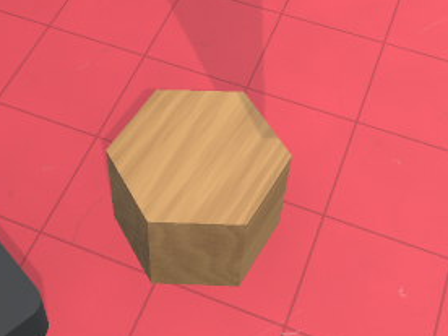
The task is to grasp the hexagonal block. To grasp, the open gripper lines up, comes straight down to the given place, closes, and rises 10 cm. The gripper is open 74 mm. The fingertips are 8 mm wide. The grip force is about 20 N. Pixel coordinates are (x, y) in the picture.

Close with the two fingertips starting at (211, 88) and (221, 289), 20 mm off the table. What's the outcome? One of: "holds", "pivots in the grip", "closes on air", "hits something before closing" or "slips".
holds
